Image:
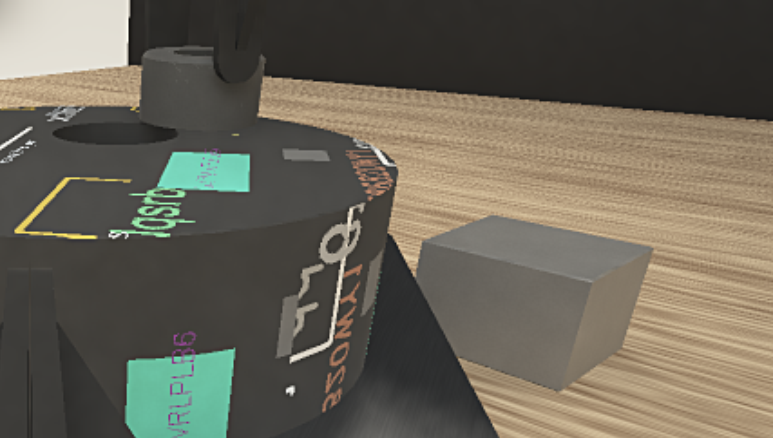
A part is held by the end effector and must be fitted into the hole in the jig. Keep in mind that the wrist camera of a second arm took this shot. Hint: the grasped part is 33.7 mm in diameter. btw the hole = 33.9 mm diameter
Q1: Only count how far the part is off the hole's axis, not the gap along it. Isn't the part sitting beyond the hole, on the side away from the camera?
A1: Yes

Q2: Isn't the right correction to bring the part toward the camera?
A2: Yes

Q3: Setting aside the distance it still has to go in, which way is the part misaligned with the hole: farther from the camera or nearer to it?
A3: Farther

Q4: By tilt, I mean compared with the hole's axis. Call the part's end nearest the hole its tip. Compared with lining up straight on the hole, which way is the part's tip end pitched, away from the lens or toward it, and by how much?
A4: Away from the lens, 2°

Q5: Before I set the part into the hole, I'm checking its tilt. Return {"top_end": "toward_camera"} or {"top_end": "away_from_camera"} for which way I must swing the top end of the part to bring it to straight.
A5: {"top_end": "away_from_camera"}

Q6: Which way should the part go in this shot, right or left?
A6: It should go left.
